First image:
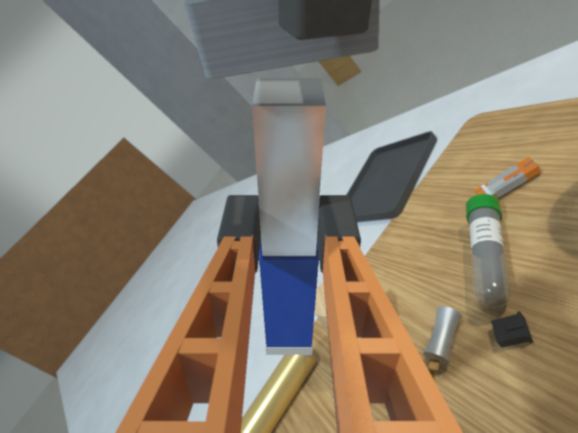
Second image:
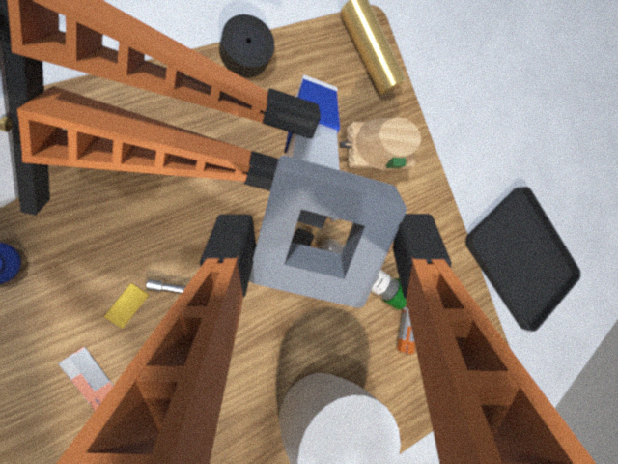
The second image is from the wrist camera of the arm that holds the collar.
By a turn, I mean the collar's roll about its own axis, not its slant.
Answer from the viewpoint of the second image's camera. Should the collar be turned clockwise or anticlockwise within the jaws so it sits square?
Anticlockwise

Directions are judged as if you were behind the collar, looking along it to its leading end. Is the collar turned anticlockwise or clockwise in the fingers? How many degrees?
17° clockwise

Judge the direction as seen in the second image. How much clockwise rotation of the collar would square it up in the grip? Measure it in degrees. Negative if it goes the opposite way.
-17
